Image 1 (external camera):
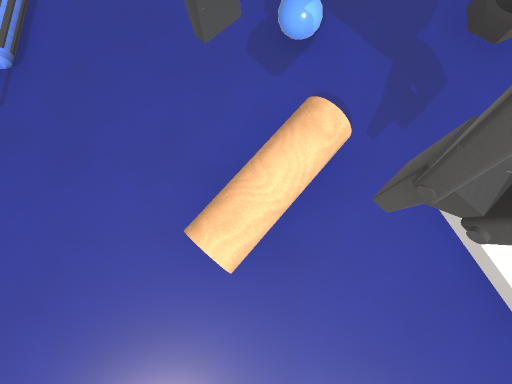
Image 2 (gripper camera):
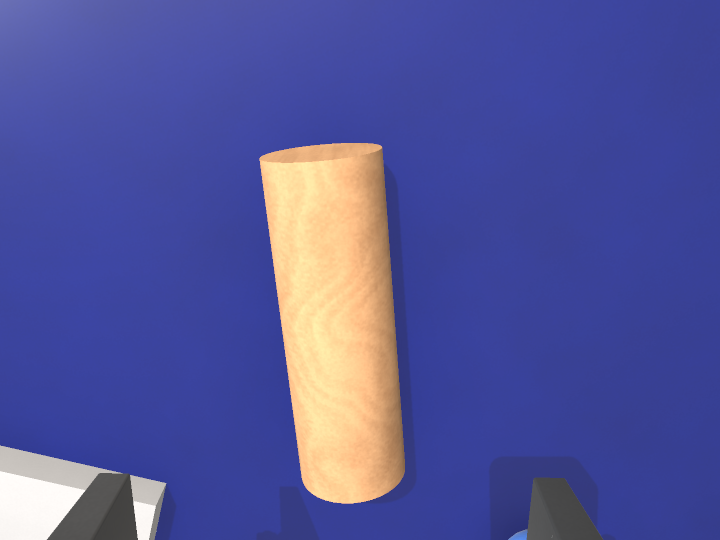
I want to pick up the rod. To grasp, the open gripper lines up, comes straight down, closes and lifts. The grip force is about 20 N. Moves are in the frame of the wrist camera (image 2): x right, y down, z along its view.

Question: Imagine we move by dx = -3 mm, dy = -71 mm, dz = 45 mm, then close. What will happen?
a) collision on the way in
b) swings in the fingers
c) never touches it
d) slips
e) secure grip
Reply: d

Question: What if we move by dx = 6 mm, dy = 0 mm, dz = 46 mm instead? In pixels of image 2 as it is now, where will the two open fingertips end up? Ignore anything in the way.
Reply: (209, 452) and (508, 455)

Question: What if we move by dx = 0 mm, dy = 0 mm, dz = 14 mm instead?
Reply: (153, 490) and (514, 493)

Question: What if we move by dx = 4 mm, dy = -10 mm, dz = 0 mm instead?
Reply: (154, 468) and (549, 472)
